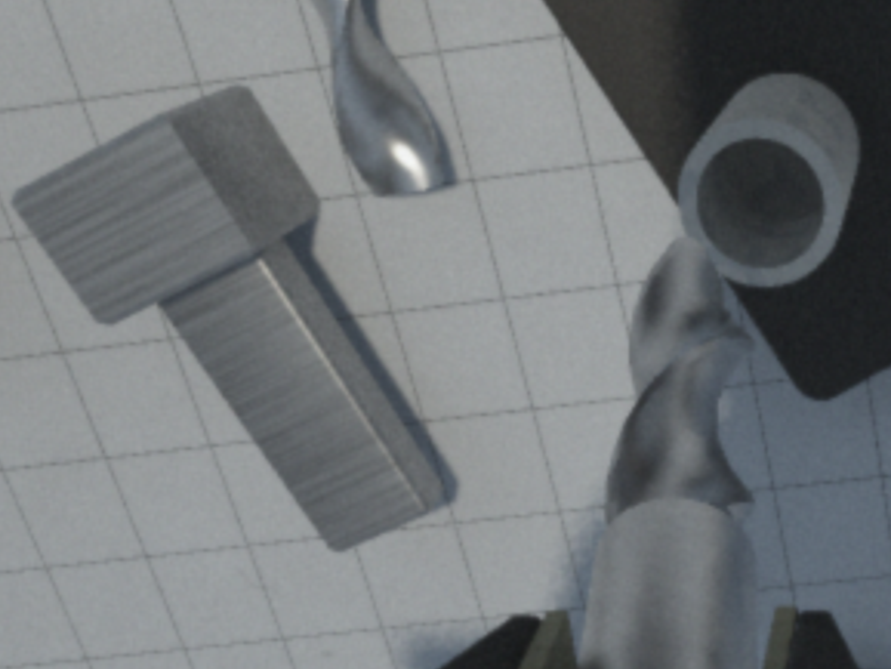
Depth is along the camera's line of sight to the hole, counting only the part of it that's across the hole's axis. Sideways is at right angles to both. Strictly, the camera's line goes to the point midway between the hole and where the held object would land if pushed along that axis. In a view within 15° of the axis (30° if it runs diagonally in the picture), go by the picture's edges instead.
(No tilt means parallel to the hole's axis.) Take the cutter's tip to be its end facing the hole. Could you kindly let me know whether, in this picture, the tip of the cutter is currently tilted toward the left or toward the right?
The tip is tilted toward the left.

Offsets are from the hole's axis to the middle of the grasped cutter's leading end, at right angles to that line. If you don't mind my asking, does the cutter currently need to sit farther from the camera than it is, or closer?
closer

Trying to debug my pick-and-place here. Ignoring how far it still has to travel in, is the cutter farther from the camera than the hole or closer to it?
Farther

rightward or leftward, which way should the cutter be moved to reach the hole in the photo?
rightward

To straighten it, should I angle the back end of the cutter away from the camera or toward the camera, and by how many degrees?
Toward the camera, 3 degrees
